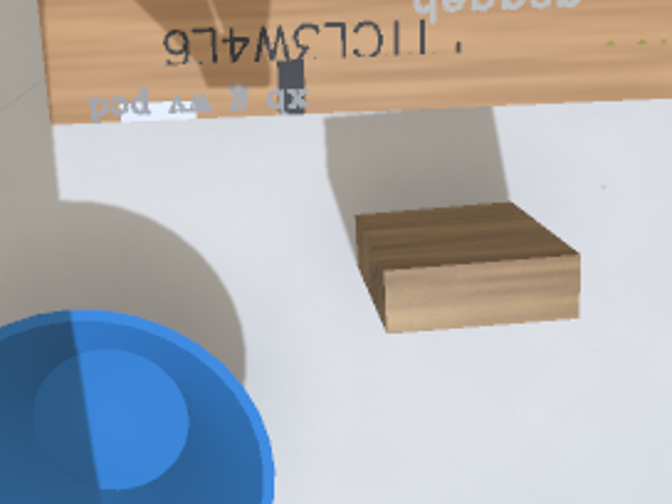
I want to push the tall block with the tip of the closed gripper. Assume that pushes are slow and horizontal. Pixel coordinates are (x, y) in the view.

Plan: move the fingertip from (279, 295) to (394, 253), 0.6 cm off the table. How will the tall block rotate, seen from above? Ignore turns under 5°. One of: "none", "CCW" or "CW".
none
